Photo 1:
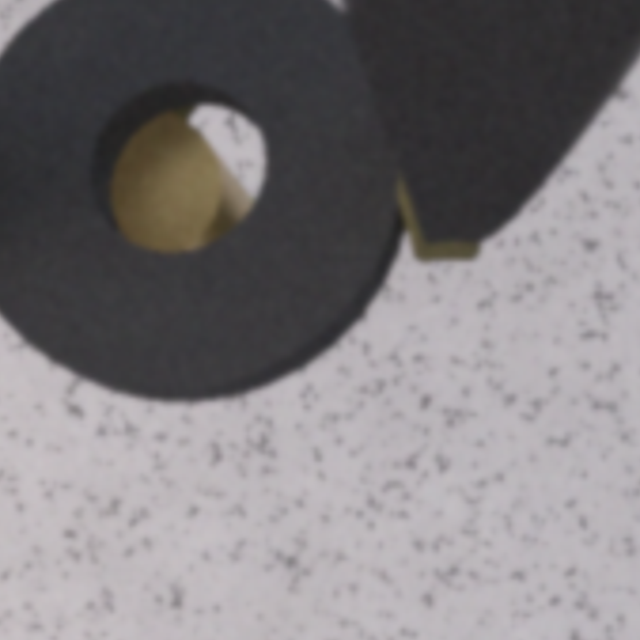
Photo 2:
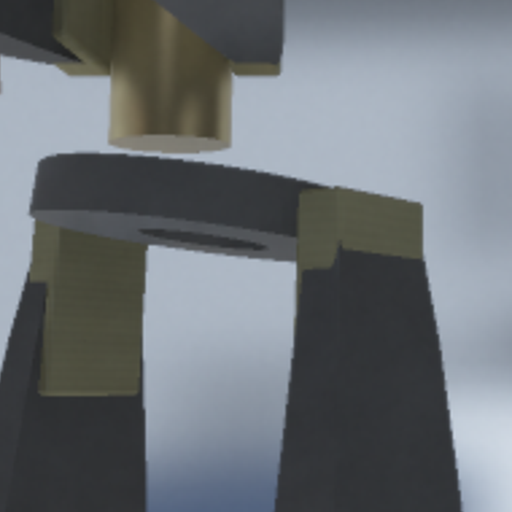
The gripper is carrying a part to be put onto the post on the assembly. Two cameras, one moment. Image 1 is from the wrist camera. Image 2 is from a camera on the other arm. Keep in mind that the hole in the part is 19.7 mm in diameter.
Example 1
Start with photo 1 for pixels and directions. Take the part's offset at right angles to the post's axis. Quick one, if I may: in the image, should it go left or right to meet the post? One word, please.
left
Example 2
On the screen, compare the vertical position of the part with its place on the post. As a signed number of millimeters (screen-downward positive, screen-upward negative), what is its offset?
+2 mm
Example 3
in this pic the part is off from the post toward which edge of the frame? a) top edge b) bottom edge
b
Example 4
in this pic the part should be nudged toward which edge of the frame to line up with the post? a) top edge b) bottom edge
a
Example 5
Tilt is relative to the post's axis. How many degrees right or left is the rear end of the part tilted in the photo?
4° left.
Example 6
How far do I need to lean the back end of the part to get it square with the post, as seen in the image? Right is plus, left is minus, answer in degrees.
4°
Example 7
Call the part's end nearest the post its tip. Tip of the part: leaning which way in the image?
Right
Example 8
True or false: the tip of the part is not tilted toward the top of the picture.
True
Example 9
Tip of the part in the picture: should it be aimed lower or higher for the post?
higher
